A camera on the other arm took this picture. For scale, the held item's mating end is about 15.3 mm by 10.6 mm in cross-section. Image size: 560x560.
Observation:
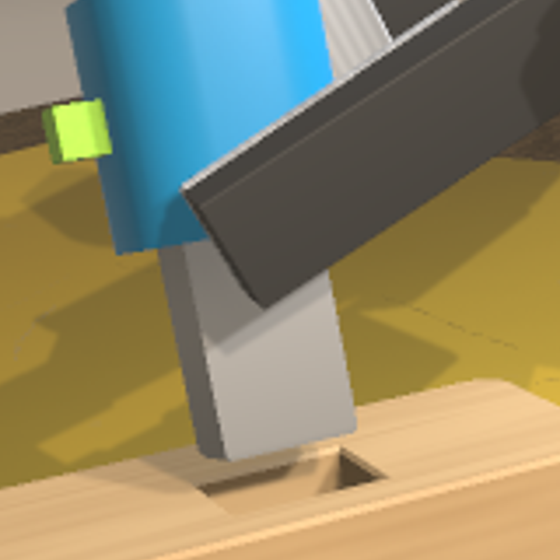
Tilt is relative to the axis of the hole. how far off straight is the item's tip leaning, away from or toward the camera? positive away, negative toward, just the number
-12°
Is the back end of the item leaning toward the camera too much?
No
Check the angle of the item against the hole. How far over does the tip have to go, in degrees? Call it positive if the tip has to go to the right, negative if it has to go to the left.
-4°
